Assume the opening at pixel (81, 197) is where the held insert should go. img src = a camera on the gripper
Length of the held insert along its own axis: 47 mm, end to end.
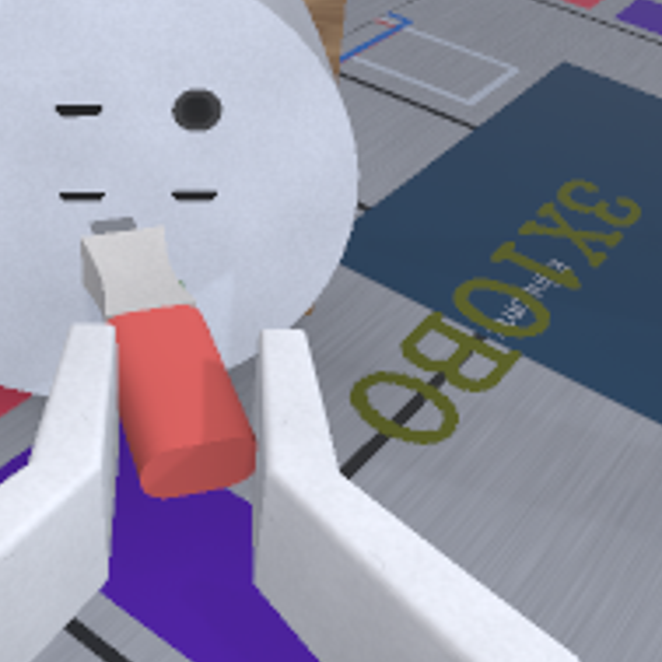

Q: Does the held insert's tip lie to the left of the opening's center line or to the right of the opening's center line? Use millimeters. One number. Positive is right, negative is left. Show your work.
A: Leading end at [111, 222], opening at [81, 197]
Gap along the axis ≈ 11.4 mm
Pushed straight in, it lands at [112, 178]
Its miss has a component of 29.3 px right
Scale that way ≈ 6.65 px/mm
Offset = 29.3 / 6.65 = 4.4 mm
Final answer: +4.4

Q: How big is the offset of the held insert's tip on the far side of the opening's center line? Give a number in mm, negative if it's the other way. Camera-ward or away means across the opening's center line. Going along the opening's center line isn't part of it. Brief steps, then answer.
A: Leading end at [111, 222], opening at [81, 197]
Gap along the axis ≈ 11.4 mm
Pushed straight in, it lands at [112, 178]
Its miss has a component of 20.1 px to the near side
Scale that way ≈ 5.58 px/mm
Offset = 20.1 / 5.58 = 3.6 mm
Final answer: -3.6

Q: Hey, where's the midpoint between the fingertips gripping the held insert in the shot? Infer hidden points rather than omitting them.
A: [185, 391]

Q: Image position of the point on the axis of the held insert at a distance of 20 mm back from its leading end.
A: [143, 312]

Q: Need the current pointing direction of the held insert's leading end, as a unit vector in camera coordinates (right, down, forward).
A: [-0.28, -0.54, 0.80]

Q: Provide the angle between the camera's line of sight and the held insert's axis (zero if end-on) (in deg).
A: 37

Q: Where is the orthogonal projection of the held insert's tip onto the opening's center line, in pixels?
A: [79, 241]

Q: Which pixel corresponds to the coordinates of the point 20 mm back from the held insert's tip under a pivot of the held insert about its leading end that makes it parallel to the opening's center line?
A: [109, 313]
